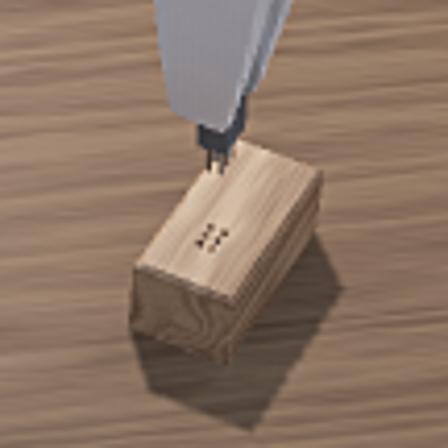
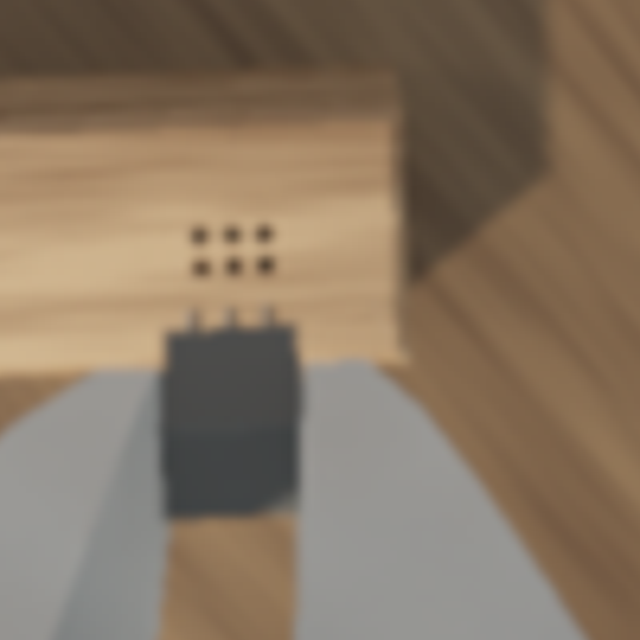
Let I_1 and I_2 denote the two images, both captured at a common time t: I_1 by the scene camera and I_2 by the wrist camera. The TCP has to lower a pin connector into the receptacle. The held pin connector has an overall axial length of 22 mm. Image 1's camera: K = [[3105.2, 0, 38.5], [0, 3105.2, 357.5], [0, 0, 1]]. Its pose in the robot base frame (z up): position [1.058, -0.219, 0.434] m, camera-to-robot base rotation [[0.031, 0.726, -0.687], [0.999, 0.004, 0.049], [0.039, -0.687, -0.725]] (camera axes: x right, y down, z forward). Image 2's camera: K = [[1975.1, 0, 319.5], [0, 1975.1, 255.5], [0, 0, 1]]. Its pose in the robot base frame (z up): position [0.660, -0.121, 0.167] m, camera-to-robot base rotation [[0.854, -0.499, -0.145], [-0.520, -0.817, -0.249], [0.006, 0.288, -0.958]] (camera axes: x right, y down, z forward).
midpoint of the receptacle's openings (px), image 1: [211, 238]
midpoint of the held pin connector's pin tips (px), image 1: [220, 163]
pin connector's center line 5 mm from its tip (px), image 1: [220, 144]
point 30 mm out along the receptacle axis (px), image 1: [224, 122]
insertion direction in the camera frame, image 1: [-0.04, 0.69, 0.73]
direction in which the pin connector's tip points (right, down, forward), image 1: [0.03, 0.68, 0.73]
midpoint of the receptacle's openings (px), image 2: [233, 251]
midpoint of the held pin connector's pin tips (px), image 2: [231, 330]
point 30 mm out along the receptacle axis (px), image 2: [216, 383]
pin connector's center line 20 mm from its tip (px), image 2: [234, 455]
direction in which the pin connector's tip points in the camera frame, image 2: [-0.05, -0.34, 0.94]
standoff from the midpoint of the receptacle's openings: 20.4 mm
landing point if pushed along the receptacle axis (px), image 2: [241, 246]
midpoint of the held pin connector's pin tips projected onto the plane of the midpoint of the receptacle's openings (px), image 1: [212, 240]
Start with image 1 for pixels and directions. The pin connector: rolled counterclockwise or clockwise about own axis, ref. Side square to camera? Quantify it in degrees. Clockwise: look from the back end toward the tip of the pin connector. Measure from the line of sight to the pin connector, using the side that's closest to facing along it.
Hard to tell from this view: probably between 44° clockwise and 0°. I'd look again from closer, or from another side.
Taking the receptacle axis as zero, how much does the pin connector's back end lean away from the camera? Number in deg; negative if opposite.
-1
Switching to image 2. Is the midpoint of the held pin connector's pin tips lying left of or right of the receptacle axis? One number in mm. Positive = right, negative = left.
0.6
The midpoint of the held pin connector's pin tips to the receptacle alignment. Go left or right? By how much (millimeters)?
left, 0.6 mm
